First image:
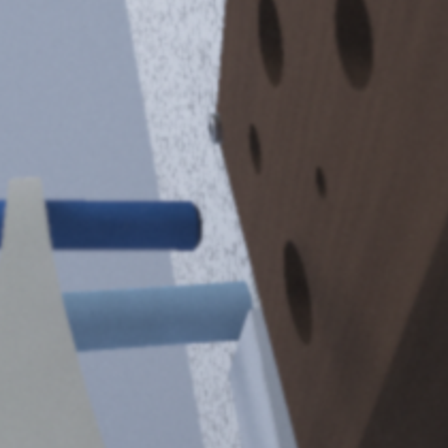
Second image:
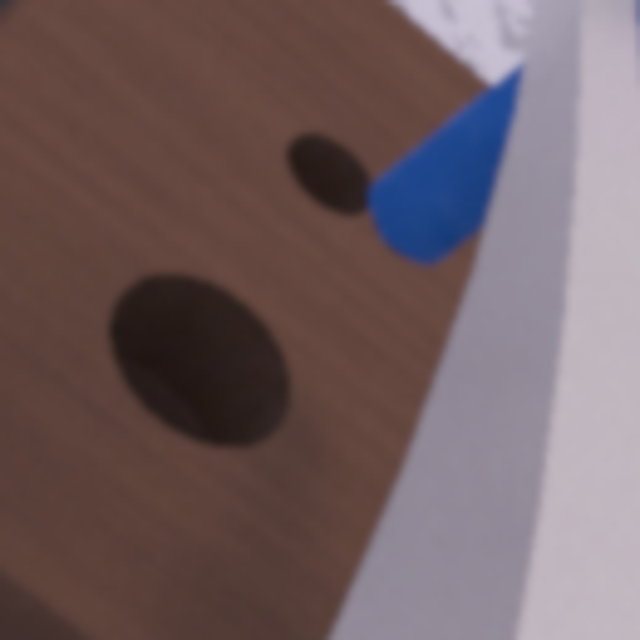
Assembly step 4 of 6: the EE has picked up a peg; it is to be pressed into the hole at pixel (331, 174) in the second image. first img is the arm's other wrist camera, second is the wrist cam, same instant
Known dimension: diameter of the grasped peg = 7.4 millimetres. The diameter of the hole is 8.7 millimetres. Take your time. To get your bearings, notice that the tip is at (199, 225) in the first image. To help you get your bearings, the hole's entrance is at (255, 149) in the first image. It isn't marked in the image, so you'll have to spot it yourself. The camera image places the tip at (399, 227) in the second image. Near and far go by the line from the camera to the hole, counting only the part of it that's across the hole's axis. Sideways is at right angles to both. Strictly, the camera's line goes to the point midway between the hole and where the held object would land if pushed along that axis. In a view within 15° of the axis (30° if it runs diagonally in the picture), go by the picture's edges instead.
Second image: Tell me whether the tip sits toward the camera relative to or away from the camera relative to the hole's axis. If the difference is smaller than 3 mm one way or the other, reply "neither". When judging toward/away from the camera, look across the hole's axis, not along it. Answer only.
toward
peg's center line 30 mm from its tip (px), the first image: (2, 224)
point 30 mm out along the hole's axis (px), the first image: (78, 162)
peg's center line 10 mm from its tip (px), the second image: (493, 152)
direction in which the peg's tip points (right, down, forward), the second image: [-0.71, 0.56, 0.42]
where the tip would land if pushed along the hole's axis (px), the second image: (301, 327)
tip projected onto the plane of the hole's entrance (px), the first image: (284, 219)

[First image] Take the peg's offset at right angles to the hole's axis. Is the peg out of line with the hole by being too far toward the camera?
Yes

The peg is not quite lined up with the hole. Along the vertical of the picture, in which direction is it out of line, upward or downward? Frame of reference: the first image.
Downward
